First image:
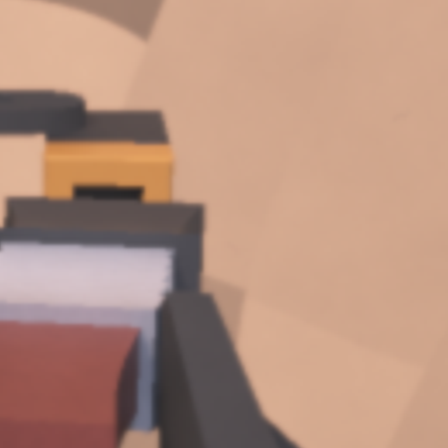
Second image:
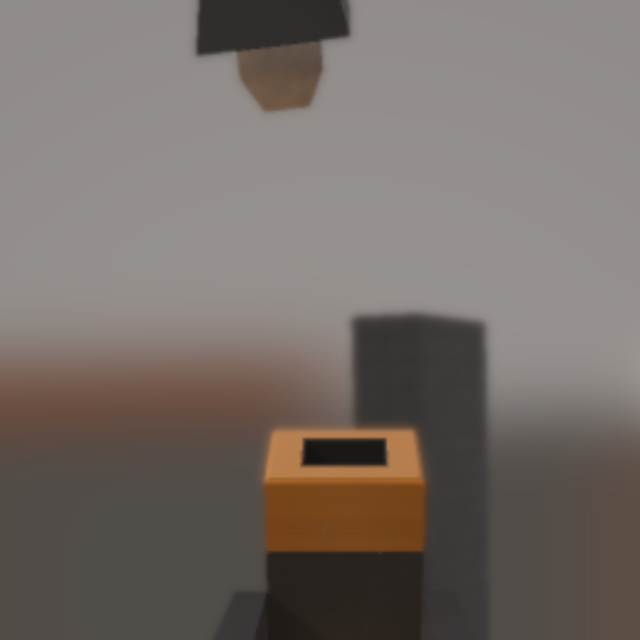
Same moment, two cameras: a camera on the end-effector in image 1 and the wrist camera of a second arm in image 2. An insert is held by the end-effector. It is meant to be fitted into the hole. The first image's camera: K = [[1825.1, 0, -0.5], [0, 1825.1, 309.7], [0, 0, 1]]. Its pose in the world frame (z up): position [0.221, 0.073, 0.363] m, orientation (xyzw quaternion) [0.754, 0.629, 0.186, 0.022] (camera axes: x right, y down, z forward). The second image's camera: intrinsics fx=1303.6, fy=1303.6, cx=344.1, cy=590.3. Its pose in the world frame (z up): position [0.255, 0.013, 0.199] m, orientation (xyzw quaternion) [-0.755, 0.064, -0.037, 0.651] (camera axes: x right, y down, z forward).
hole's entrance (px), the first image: [107, 219]
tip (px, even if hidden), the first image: [106, 253]
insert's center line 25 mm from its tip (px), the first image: [82, 307]
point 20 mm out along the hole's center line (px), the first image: [111, 276]
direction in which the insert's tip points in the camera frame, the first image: [0.12, -0.18, 0.98]
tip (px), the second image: [288, 105]
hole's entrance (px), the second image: [344, 452]
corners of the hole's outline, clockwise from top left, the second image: [304, 439], [384, 439], [386, 466], [302, 466]
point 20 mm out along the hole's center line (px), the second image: [344, 206]
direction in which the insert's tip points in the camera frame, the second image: [0.12, 0.86, 0.50]
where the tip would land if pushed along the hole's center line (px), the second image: [294, 455]
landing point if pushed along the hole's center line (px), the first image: [100, 178]
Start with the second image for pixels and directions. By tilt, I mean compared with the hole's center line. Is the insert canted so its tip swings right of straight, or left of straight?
Right
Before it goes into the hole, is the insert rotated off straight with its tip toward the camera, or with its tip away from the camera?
It's rotated with its tip away from the camera.
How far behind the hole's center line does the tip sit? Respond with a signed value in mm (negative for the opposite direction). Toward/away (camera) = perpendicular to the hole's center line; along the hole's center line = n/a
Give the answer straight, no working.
-0.6
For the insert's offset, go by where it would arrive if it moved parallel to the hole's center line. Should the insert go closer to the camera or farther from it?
Farther
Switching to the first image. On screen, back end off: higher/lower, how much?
Higher, 7°
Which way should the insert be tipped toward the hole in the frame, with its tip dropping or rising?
rising
